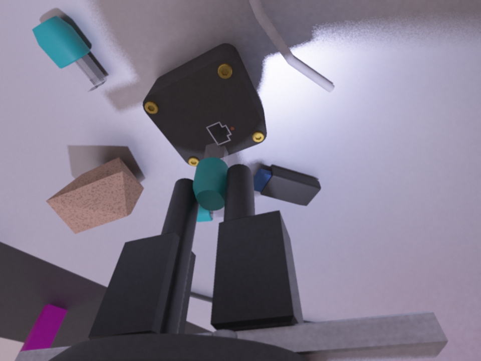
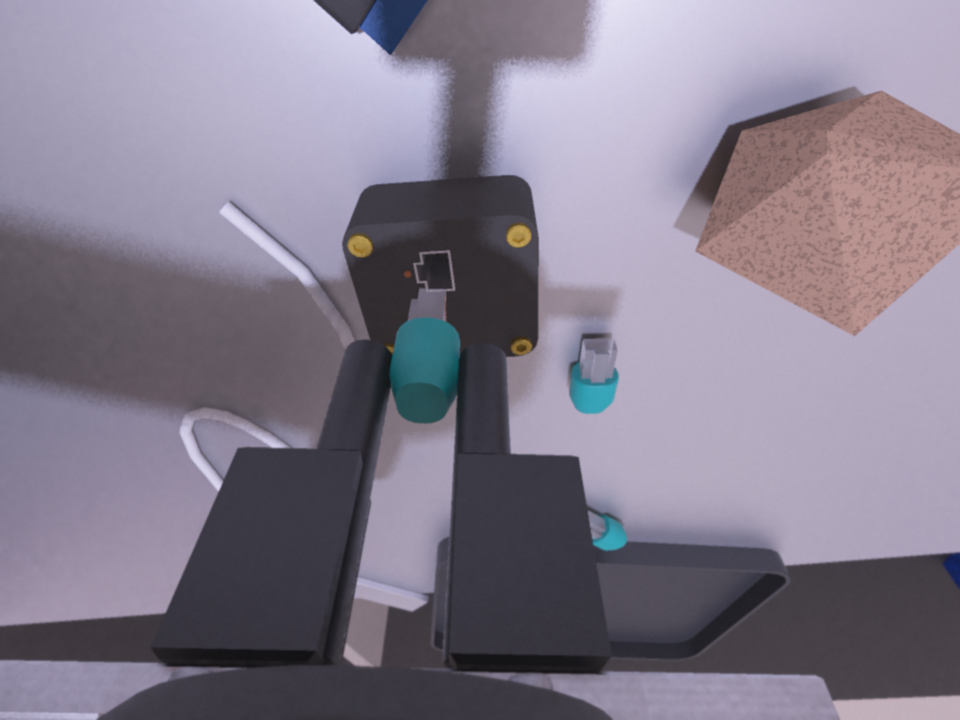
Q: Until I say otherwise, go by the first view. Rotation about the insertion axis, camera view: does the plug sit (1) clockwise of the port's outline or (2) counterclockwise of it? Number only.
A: 1
